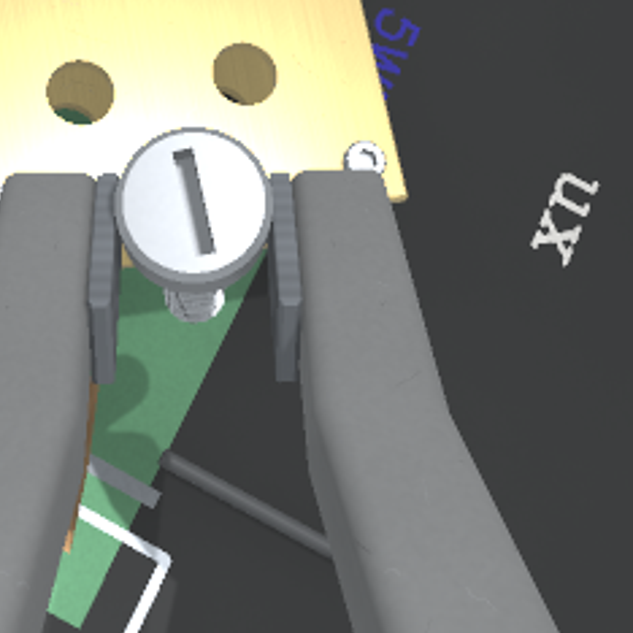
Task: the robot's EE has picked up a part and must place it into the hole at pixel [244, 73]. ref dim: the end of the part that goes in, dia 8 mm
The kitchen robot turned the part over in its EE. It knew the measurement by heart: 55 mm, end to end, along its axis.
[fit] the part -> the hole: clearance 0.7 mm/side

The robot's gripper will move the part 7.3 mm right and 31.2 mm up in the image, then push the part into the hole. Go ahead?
No. Tilt the part's tail end 10° right and 3° up in the image, pivoting on its lower end. Then make that move, and push it straight in.

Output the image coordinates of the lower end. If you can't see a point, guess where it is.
(194, 293)

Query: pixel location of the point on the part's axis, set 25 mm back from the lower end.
(194, 258)

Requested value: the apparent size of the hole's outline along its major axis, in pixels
67

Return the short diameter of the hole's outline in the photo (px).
61

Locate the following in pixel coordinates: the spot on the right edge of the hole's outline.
(277, 75)

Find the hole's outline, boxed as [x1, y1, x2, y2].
[211, 42, 277, 105]

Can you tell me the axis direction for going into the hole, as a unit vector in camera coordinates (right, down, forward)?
[-0.18, 0.39, 0.90]

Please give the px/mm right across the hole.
7.0

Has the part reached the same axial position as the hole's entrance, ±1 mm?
Yes

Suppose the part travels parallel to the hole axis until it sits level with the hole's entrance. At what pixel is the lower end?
(193, 294)
